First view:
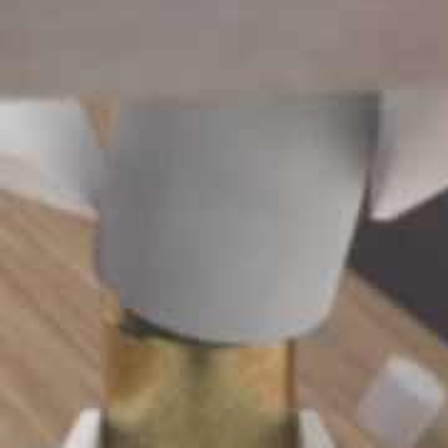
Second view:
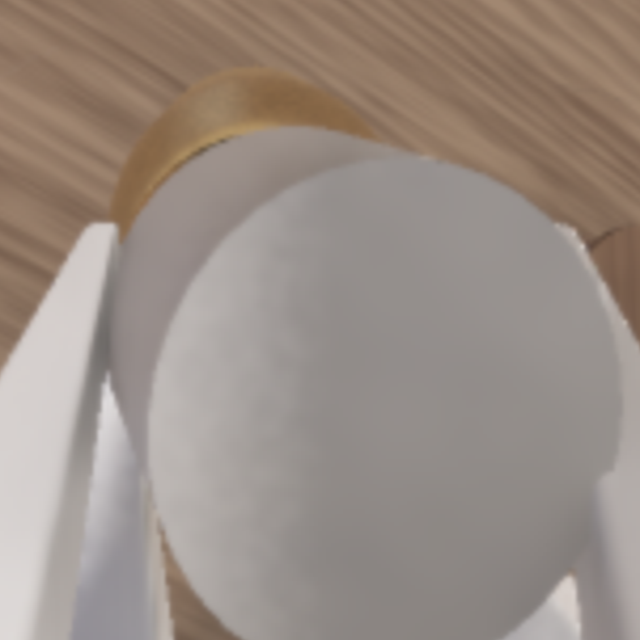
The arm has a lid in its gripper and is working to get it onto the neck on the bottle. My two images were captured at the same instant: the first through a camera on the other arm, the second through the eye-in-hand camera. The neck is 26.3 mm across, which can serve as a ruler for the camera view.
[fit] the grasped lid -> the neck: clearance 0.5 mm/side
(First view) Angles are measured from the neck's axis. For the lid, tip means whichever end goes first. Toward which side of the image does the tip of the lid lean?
Left
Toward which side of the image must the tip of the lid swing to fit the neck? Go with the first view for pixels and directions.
Right
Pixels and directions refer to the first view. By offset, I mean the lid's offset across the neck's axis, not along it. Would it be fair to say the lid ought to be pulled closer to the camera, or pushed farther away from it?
pushed
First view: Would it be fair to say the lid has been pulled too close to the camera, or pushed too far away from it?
pulled
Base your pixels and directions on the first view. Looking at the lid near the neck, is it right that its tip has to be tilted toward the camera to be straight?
Yes
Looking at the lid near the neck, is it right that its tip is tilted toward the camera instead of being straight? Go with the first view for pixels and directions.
No
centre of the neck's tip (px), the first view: [199, 288]
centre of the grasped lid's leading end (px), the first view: [212, 269]
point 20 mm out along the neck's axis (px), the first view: [199, 146]
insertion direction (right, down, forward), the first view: [0.00, 0.94, 0.35]
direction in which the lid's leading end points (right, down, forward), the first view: [-0.18, 0.91, 0.38]
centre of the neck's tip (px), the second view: [266, 286]
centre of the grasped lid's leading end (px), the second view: [289, 314]
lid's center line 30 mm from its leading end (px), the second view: [392, 407]
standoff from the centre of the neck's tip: 4 mm
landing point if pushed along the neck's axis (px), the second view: [287, 306]
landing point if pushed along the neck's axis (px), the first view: [212, 296]
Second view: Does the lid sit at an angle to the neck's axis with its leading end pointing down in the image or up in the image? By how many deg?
up, 1°
